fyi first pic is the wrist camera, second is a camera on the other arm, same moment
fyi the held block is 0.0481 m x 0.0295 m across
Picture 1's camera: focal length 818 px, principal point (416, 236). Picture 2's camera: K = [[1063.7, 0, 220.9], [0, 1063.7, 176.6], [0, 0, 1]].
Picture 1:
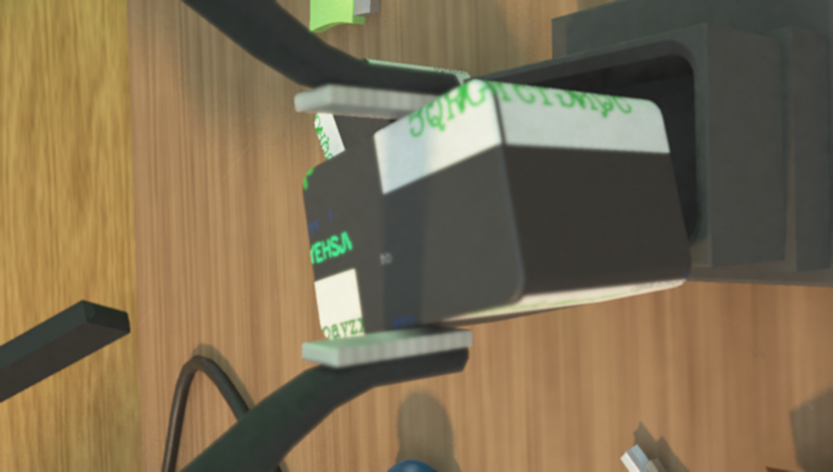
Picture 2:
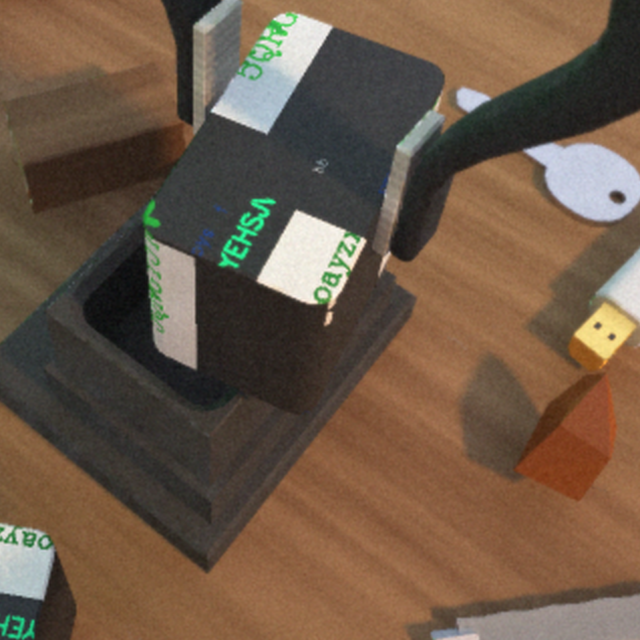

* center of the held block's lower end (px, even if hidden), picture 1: (560, 222)
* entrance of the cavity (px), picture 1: (567, 159)
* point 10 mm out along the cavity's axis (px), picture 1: (529, 157)
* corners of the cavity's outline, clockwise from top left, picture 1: (473, 93), (686, 48), (690, 245), (476, 244)
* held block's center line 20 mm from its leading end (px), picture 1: (476, 224)
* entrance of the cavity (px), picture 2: (227, 260)
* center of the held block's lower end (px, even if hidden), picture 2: (287, 271)
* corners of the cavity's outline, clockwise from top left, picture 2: (70, 306), (244, 135), (374, 217), (207, 410)
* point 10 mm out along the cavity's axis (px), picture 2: (228, 230)
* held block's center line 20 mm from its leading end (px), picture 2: (294, 206)
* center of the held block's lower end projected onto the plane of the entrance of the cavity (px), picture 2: (285, 285)
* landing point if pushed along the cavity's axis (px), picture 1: (579, 221)
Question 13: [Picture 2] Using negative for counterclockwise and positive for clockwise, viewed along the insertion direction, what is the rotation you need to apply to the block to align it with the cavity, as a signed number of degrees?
+12°
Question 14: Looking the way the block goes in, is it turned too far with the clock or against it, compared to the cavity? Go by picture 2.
Against it
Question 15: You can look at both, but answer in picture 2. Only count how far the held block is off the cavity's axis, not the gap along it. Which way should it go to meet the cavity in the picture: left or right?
Left
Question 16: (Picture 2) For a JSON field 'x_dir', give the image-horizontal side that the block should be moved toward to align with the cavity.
left
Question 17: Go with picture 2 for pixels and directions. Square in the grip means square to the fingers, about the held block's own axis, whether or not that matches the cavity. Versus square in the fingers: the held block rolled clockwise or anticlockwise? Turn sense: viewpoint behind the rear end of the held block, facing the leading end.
anticlockwise
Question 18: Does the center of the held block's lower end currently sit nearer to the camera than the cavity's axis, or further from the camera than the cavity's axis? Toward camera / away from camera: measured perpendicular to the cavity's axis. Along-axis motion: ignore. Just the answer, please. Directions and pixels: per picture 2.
nearer
